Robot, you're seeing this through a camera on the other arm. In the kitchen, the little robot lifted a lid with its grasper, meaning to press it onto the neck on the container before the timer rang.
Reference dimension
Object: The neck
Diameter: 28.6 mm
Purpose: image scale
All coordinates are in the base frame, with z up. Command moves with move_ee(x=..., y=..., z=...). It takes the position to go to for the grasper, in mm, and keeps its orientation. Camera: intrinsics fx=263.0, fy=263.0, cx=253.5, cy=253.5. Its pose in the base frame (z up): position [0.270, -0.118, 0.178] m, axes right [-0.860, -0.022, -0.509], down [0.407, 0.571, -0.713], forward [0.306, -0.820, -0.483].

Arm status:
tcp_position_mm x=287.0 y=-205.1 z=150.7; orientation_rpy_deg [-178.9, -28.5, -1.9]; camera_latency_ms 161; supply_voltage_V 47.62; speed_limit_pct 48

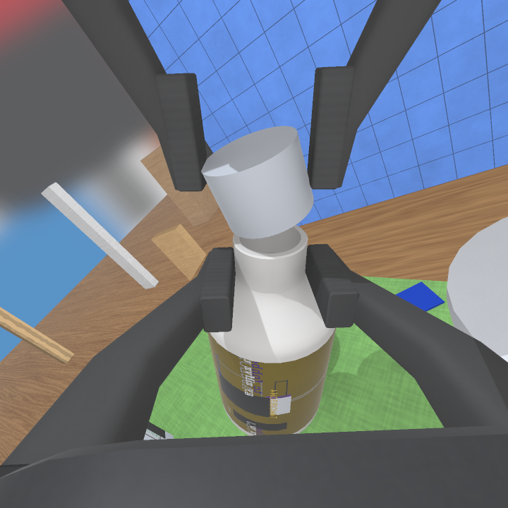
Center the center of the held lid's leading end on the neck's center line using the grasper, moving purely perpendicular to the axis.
move_ee(x=287.1, y=-202.5, z=150.8)
